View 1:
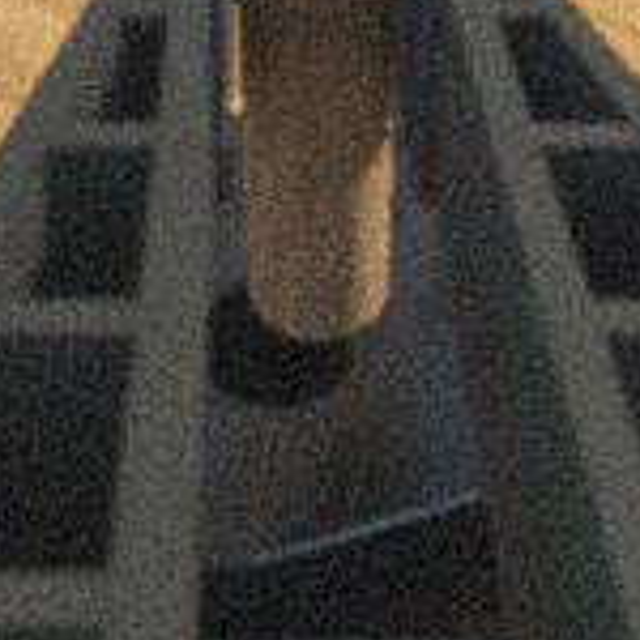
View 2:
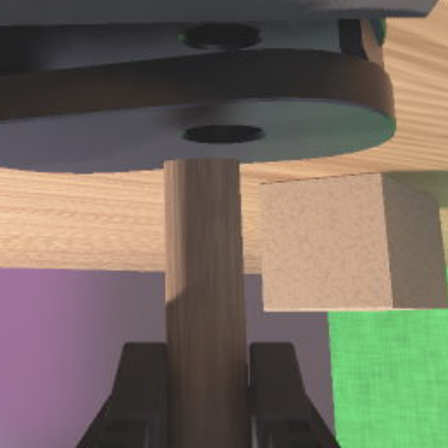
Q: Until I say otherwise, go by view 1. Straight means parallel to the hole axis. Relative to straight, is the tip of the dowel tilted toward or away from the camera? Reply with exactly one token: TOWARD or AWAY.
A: TOWARD

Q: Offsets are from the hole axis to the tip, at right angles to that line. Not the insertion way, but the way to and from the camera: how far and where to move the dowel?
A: 3 mm closer to the camera

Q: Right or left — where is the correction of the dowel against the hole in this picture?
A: Left

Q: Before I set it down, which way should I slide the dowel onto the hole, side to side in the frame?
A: Left

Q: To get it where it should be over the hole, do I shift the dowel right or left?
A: left
